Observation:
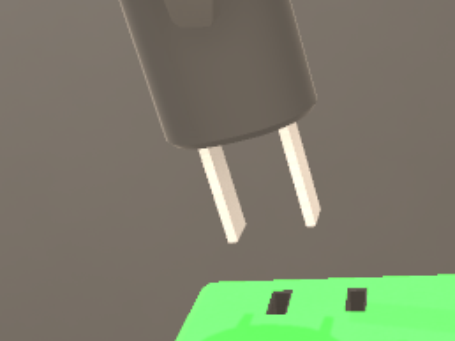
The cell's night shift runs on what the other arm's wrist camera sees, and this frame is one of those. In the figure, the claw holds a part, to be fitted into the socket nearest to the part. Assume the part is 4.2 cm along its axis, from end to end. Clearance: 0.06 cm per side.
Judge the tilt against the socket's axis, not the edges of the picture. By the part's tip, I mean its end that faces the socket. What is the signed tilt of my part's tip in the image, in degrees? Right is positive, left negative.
11.1°

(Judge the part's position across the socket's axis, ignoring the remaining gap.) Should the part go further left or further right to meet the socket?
right

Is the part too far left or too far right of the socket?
left

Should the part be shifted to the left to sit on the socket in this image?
No
